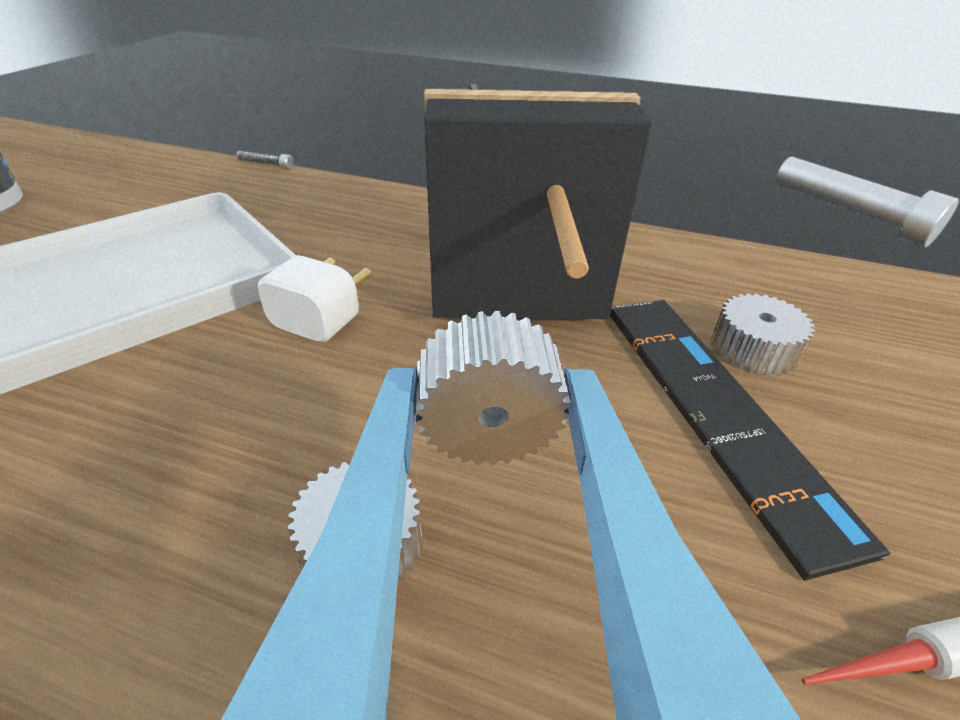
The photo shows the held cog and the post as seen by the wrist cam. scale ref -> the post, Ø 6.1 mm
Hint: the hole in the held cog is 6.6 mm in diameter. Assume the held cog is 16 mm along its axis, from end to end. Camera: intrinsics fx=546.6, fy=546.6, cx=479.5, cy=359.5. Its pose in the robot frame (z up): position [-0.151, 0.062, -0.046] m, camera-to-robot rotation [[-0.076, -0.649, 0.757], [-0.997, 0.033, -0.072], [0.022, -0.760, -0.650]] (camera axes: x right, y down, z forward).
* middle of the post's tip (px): (577, 270)
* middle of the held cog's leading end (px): (488, 368)
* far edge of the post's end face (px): (578, 277)
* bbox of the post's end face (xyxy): [568, 262, 586, 277]
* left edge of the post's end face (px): (568, 271)
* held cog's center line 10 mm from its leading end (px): (491, 397)
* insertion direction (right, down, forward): [-0.02, -0.65, 0.76]
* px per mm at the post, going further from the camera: 3.1
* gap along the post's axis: 32.9 mm
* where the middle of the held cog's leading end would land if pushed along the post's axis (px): (485, 292)
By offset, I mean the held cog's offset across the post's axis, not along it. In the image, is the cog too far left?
Yes
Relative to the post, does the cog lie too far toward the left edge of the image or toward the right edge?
It lies too far toward the left edge.
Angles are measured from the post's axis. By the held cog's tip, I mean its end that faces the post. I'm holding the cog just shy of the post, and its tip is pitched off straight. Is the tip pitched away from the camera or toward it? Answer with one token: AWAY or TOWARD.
TOWARD
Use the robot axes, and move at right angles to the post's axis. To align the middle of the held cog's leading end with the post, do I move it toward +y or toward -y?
-y
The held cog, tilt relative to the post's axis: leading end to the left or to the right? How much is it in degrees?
2° left
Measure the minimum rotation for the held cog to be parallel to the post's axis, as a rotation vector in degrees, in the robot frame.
[0, 1, -3]
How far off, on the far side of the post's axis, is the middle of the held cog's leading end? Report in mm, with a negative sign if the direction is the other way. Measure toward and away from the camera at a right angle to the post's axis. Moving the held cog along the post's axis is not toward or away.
2.0
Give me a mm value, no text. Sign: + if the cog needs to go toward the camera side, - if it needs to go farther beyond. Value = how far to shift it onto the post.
2.0
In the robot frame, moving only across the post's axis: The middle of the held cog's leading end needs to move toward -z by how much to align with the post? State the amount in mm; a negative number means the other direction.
-7.6
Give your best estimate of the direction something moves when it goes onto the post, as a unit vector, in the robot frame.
[1.00, -0.06, 0.00]
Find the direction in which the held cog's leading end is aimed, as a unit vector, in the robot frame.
[1.00, -0.01, 0.02]
